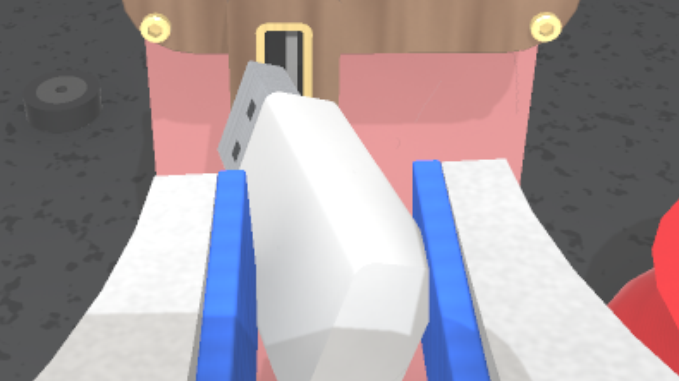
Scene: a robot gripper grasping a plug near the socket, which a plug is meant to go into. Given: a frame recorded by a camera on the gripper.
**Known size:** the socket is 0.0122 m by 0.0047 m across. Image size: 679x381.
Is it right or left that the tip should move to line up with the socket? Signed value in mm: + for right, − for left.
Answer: 3.9

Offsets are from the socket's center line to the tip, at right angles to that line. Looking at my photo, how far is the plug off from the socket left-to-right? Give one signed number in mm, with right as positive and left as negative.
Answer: -3.9 mm

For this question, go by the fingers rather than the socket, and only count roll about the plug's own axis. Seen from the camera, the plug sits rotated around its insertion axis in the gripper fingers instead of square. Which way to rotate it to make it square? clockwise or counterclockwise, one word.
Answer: counterclockwise

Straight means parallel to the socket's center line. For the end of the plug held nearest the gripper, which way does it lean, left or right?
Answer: right

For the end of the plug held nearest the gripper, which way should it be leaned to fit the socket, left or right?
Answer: left

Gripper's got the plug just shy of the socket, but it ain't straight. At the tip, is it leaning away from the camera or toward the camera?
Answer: Away

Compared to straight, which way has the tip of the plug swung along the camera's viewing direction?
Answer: Away from the camera

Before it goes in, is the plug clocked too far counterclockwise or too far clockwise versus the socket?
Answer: clockwise

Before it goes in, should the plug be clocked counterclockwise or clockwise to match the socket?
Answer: counterclockwise

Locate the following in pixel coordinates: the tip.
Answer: (249, 108)

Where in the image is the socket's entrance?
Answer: (284, 74)

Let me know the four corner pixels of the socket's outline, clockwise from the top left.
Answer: (264, 30), (303, 30), (303, 115), (265, 115)

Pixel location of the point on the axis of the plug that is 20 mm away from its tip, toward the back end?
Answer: (300, 209)

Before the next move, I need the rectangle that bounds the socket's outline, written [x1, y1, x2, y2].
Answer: [264, 30, 303, 115]

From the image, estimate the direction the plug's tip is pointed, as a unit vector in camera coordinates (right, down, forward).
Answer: [-0.27, -0.37, 0.89]

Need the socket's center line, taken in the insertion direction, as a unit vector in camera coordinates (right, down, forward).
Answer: [0.01, -0.44, 0.90]

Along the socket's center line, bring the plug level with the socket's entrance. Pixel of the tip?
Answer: (252, 76)

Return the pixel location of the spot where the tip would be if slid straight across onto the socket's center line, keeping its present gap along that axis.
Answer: (284, 106)

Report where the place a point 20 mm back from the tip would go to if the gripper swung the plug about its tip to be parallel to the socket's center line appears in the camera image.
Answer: (242, 225)
